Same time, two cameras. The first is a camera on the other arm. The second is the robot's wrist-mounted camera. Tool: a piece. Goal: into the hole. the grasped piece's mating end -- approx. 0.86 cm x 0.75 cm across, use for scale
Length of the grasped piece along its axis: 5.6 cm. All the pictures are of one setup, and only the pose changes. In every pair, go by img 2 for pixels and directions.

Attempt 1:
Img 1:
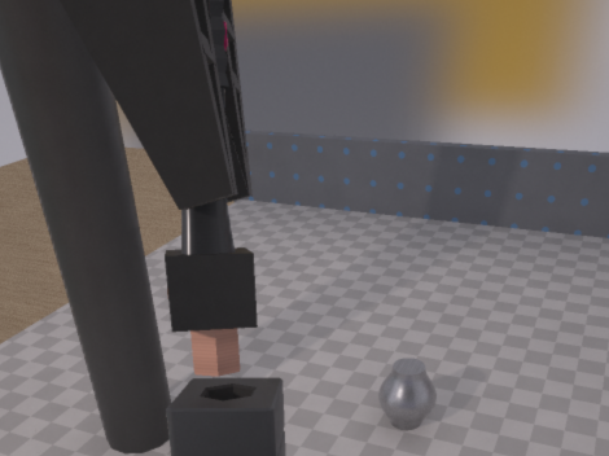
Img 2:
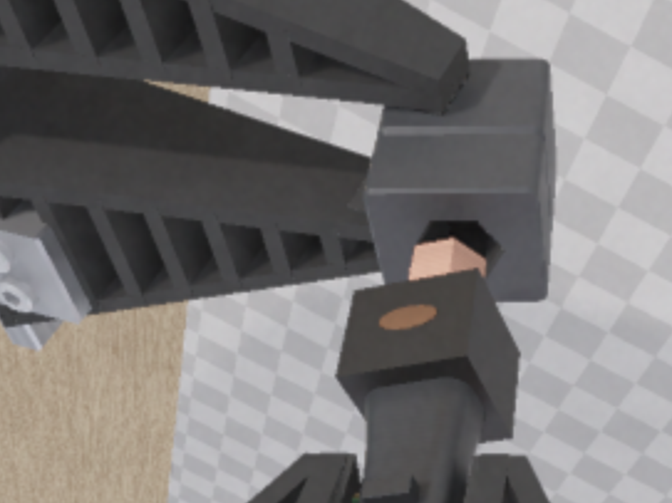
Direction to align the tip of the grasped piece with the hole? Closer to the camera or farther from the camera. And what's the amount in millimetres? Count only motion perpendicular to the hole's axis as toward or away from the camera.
farther, 1 mm
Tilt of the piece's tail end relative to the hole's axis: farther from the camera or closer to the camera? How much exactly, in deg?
0°
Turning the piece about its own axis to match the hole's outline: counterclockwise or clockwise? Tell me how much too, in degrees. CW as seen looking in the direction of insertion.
clockwise, 14°

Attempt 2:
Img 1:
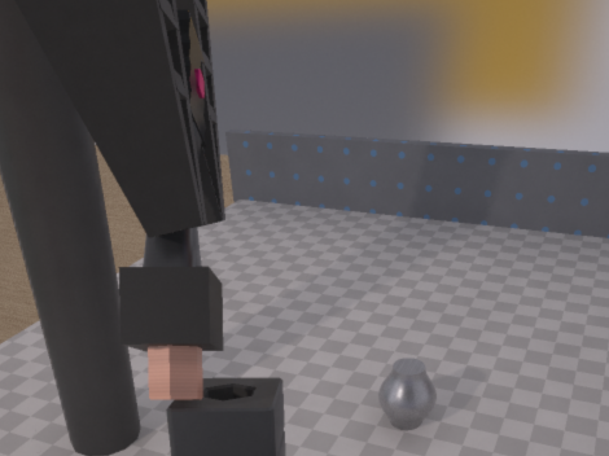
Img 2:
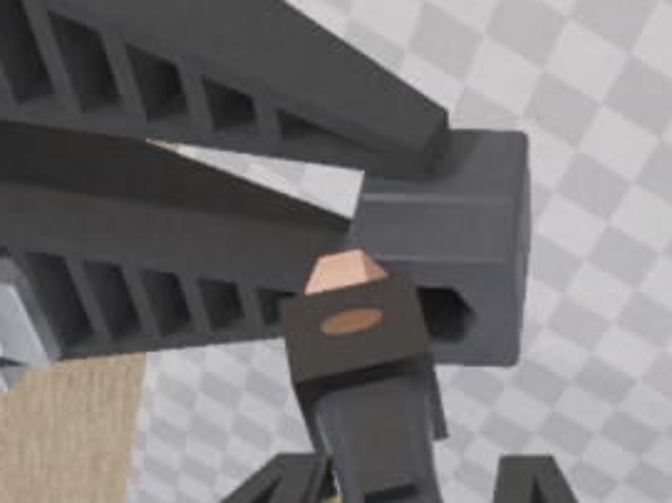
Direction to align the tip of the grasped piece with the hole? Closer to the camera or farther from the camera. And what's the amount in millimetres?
farther, 4 mm
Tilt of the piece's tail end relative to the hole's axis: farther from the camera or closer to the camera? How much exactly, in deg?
closer, 5°
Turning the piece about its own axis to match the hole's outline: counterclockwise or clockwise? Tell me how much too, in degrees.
clockwise, 3°

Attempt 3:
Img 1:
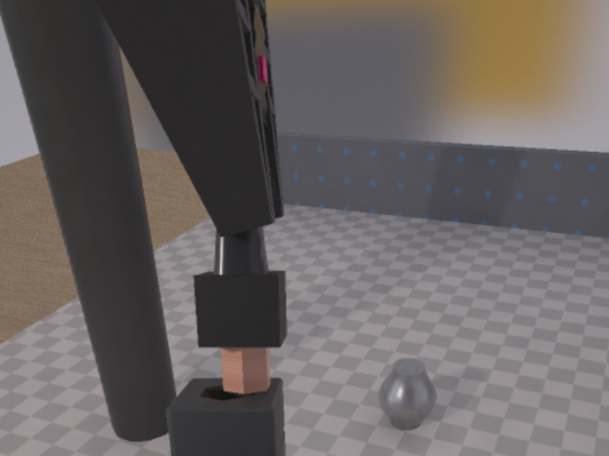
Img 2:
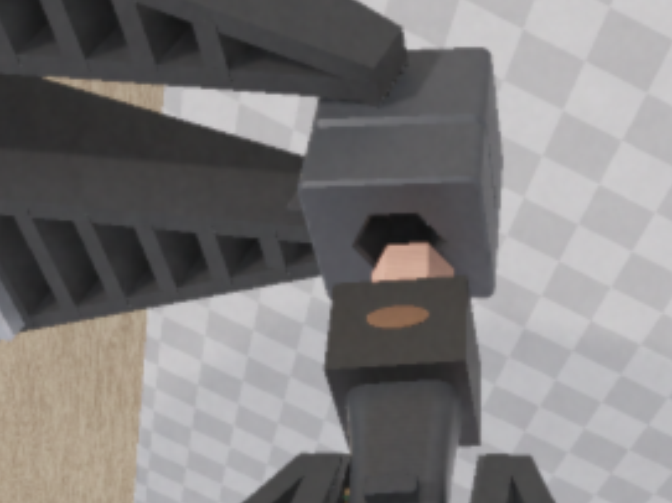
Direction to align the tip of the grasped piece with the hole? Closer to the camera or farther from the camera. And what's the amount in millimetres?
closer, 3 mm
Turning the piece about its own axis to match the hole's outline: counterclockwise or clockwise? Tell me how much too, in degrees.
0°
